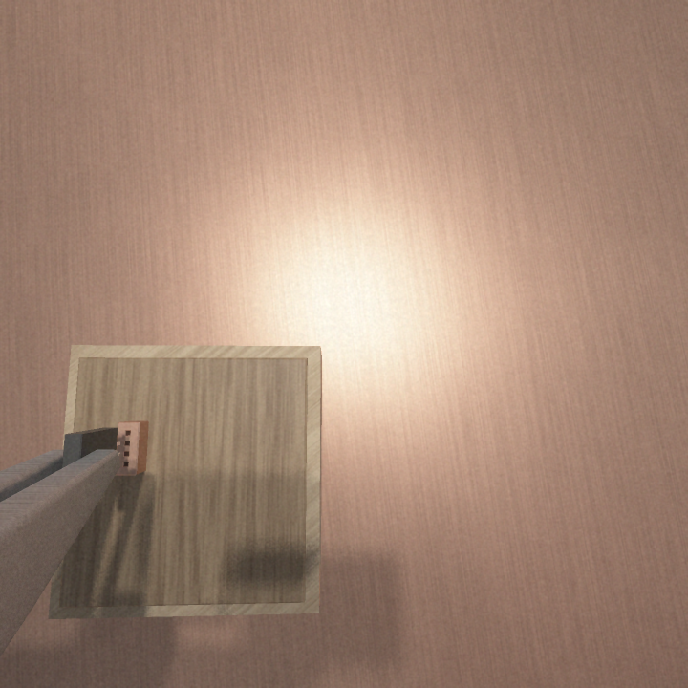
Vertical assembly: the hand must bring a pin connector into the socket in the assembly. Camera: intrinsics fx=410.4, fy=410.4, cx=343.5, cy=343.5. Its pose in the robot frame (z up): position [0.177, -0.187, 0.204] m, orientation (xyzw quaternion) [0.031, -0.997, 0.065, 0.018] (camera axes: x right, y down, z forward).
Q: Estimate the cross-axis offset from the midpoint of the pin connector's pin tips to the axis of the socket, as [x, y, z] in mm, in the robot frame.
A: [-0.8, 0.5, 0.0]
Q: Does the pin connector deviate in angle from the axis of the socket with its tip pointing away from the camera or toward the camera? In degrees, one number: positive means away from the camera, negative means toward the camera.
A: +4
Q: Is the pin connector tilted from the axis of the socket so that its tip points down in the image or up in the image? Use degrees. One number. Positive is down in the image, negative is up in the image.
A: -1
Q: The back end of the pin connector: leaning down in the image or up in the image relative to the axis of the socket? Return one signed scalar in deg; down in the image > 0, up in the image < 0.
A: +1
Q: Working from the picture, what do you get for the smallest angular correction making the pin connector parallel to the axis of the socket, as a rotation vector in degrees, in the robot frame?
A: [0, 4, 0]
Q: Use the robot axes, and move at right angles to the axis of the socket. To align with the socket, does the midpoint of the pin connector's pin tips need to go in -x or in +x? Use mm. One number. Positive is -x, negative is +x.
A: +0.8
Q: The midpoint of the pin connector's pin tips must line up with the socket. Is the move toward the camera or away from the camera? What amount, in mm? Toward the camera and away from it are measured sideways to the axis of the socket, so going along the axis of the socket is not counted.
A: 0.6 mm toward
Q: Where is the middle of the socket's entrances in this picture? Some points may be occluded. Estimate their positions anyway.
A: (126, 448)
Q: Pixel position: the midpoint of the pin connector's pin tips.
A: (118, 448)
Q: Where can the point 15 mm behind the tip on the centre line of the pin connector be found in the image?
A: (96, 455)
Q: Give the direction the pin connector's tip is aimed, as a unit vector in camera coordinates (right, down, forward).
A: [-0.11, 0.12, 0.99]
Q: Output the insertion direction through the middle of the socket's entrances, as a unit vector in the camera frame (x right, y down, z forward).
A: [-0.04, 0.13, 0.99]
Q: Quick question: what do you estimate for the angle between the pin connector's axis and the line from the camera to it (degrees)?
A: 23
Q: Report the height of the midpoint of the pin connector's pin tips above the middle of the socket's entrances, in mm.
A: 4.3
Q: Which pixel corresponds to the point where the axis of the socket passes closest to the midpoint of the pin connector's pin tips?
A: (120, 450)
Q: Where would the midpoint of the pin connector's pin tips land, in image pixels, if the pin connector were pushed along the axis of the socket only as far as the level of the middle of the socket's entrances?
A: (124, 447)
